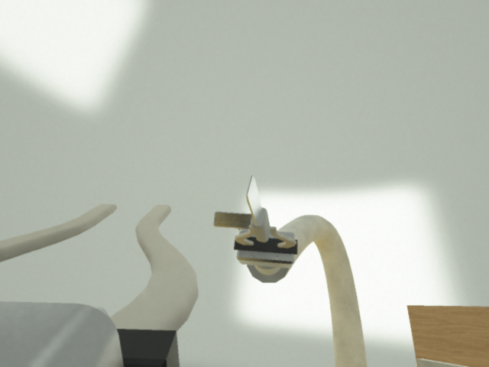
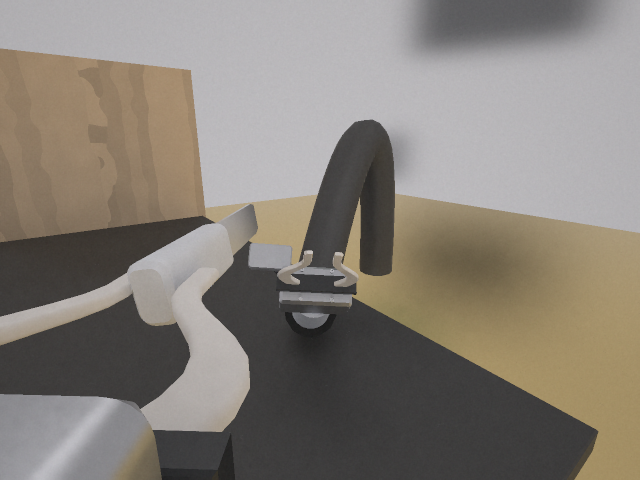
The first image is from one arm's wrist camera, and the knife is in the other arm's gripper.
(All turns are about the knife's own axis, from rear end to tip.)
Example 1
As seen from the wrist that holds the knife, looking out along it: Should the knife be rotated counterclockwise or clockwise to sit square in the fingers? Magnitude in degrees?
8 degrees clockwise
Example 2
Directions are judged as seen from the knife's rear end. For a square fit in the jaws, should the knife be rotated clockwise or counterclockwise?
Clockwise
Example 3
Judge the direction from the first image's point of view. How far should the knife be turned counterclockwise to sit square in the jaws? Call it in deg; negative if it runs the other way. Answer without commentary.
+8
